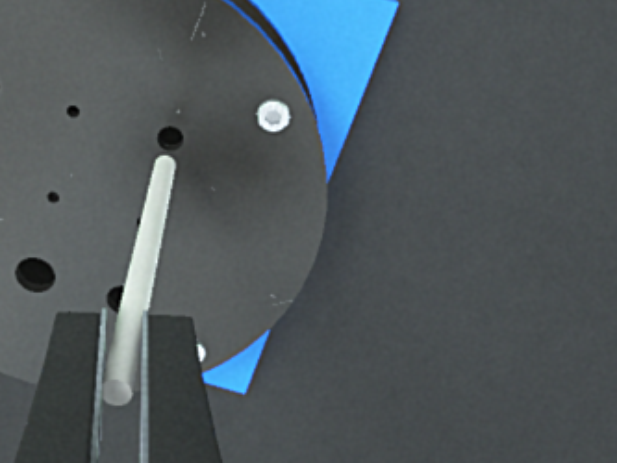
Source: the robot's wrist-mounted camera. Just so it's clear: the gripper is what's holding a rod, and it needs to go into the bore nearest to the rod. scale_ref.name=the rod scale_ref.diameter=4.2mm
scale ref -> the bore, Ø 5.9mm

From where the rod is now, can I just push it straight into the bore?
Yes. It's lined up and straight, so slide it straight in.
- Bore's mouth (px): (170, 138)
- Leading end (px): (165, 164)
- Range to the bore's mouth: 18.3 cm
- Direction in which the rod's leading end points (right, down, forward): [0.13, -0.41, 0.90]
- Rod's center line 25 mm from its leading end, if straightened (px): (152, 223)
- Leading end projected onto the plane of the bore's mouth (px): (170, 138)
